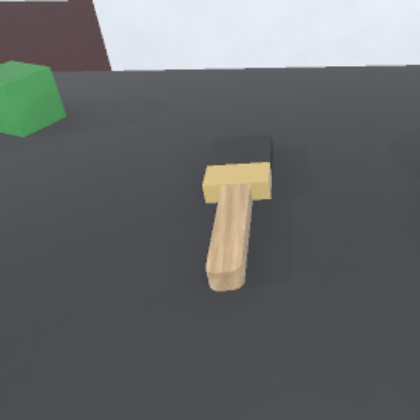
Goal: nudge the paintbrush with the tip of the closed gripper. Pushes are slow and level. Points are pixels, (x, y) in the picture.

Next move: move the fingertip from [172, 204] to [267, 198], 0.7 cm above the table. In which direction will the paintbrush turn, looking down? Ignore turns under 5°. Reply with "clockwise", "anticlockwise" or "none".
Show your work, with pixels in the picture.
In the picture, it goes mostly right.
The center of mass is at [237, 189].
The push's line passes below the center of mass.
Pushing right, below the center of mass, turns it counterclockwise.
Answer: anticlockwise
